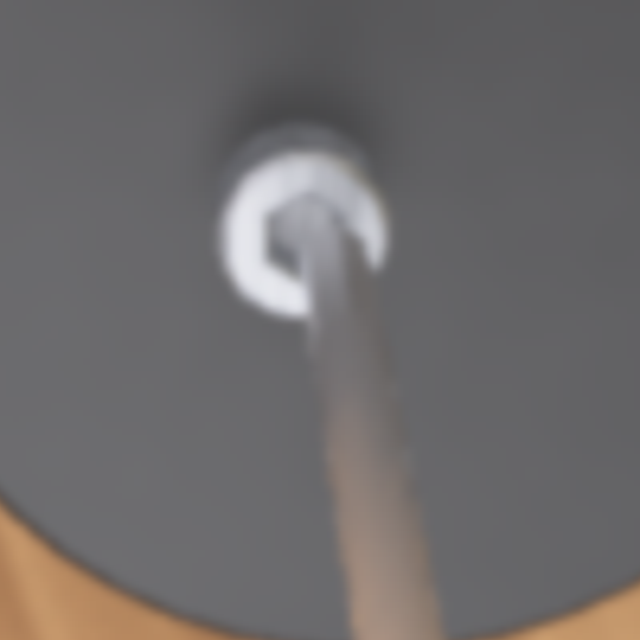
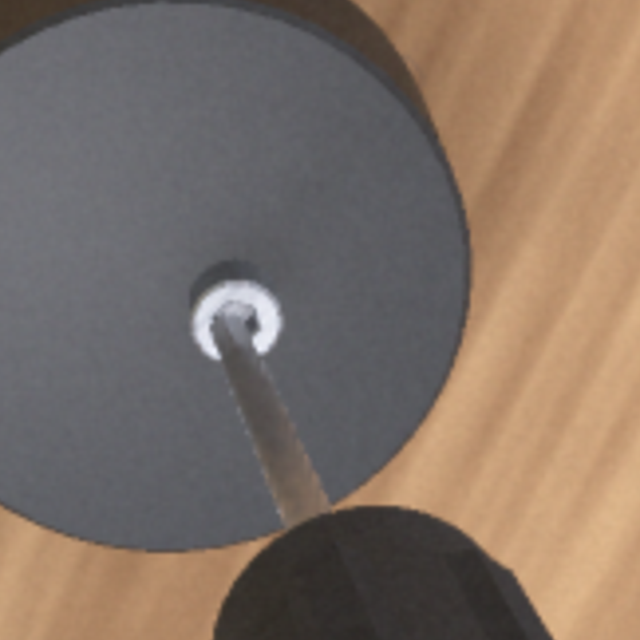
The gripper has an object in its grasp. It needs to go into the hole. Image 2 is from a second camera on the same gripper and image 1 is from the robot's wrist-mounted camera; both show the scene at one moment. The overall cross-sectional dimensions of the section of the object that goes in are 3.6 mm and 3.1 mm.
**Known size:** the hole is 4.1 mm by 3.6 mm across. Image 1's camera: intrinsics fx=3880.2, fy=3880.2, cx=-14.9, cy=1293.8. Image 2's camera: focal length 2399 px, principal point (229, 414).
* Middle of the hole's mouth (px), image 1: (304, 239)
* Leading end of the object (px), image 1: (333, 254)
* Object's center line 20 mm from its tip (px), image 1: (367, 450)
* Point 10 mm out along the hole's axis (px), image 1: (320, 306)
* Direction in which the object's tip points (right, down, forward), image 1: [-0.01, -0.64, 0.77]
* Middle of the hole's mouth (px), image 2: (236, 324)
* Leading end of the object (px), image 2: (227, 329)
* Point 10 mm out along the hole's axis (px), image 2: (242, 370)
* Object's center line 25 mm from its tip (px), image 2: (269, 426)
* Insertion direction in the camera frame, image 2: [-0.05, -0.43, 0.90]
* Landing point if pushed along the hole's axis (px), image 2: (225, 317)
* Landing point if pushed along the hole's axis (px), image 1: (328, 236)
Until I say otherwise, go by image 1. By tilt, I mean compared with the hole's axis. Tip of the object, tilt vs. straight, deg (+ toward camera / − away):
7°
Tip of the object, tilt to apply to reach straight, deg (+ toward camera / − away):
-7°
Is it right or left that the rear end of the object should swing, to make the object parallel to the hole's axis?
Right
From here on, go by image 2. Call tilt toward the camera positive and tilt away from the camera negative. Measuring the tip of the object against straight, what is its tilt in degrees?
-5°
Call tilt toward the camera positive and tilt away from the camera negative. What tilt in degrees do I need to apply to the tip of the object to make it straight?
+5°
